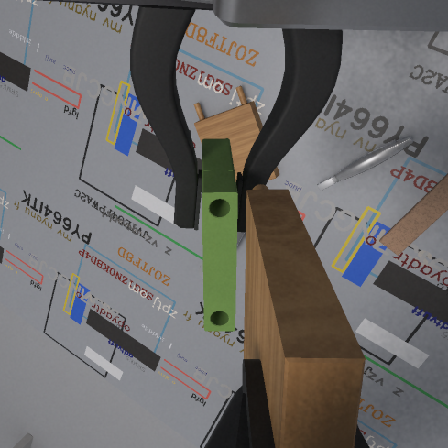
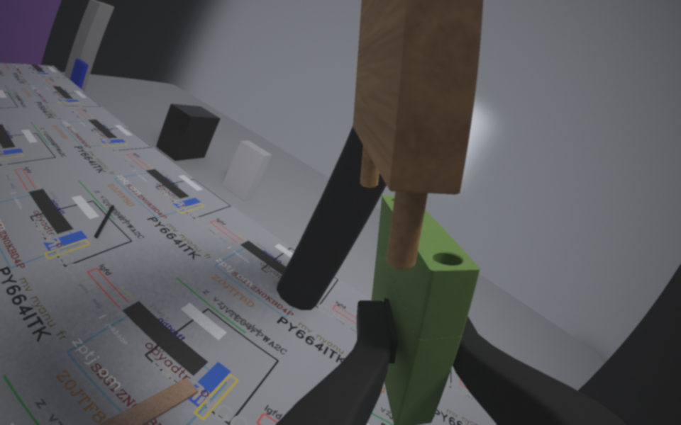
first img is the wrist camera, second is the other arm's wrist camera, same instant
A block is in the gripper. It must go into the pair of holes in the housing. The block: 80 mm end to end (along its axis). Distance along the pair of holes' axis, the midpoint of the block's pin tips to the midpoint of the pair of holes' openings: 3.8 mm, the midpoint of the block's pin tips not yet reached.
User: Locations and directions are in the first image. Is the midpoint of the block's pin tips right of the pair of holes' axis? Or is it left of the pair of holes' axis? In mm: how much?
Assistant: 12.1 mm right
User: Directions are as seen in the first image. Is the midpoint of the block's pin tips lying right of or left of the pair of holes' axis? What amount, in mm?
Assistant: 12.1 mm right
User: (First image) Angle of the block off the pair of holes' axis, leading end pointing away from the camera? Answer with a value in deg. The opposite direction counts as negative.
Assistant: 5
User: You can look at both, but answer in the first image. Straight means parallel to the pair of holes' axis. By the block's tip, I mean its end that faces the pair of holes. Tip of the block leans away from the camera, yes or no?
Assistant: Yes
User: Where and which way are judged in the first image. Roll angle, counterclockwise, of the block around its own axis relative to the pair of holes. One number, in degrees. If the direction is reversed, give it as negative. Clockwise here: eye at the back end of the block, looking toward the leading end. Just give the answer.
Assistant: 0
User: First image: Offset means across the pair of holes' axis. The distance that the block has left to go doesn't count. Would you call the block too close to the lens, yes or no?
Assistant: Yes
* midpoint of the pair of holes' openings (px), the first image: [219, 266]
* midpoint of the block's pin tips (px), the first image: [258, 256]
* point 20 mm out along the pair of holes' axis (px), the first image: [222, 307]
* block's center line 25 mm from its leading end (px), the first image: [268, 302]
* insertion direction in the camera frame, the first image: [0.05, -0.44, 0.89]
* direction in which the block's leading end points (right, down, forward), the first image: [0.06, -0.36, 0.93]
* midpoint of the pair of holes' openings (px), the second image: [419, 222]
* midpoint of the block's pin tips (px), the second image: [380, 214]
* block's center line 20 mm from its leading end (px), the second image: [390, 126]
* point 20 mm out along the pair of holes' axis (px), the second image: [428, 143]
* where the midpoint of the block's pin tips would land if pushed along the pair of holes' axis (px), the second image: [379, 230]
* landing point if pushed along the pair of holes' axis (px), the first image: [257, 249]
